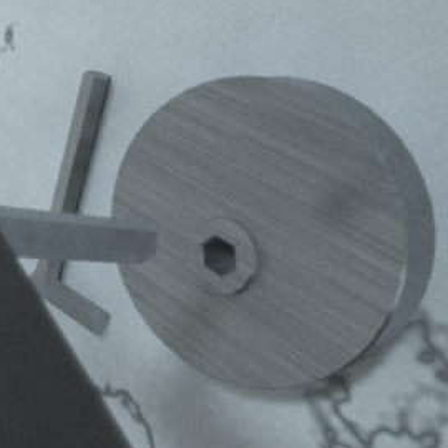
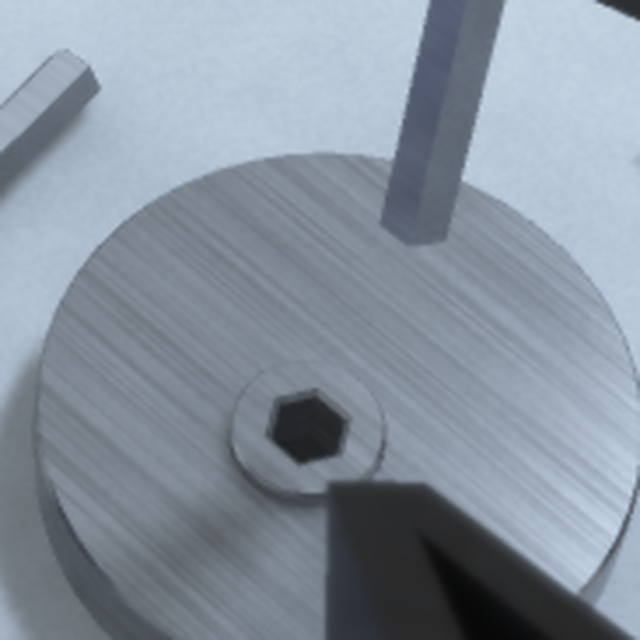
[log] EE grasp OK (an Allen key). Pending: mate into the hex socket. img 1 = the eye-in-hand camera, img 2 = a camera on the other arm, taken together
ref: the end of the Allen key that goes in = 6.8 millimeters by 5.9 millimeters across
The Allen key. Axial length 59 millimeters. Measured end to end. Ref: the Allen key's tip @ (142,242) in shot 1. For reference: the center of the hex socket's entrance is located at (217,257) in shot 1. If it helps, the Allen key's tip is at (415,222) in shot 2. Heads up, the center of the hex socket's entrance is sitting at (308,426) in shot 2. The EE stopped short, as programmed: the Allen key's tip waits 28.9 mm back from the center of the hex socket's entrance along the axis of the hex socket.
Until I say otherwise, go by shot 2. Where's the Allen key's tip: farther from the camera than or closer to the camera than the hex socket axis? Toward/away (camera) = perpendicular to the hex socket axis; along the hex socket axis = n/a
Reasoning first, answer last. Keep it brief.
Shot 2: leading end at (415,222), hex socket at (308,426)
Shot 1: leading end at (142,242), hex socket at (217,257)
Let g be the gap along the axis, d the offset away from shot 2's camera, and s the offset to the right in shot 2
s ≈ 6.5 mm
In shot 2 it looks 19.0 mm out along the axis: 0.48 g + 0.87 d - 0.02 s = 19.0
In shot 1 it looks 10.0 mm out along the axis: 0.56 g - 0.13 d - 0.82 s = 10.0
Solving: g = 28.8 mm, d = 6.1 mm
So: farther

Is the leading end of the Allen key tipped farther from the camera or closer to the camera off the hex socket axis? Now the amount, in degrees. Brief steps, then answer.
If it were straight, the Allen key would be seen about 33° from end-on
It's seen about 43° from end-on
Its rear end leans 43 - 33 = 10° farther from the camera, so its leading end points closer to the camera
So: closer, 10°

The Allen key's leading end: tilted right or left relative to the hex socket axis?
left
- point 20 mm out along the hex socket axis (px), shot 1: (149,272)
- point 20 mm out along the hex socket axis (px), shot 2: (324,318)
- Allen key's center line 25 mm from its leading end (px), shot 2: (462,20)
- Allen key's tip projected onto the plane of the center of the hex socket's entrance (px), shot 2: (385,385)
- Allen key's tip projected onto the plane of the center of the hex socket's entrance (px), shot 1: (245,223)

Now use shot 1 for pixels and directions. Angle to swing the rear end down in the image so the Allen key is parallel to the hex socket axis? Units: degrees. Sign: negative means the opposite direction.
9

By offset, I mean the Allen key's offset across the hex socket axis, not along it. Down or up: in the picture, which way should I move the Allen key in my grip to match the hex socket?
down

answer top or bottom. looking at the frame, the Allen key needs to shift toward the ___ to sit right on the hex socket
bottom
